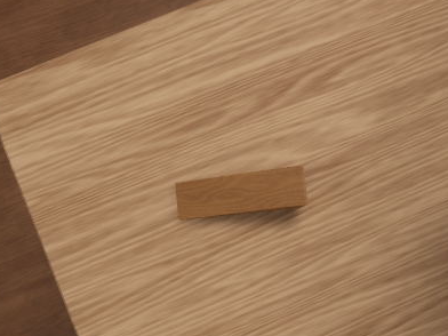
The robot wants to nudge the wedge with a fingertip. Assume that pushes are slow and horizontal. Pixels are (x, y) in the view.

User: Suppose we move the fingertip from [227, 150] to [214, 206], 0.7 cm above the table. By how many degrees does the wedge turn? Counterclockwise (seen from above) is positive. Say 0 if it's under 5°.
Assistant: 35
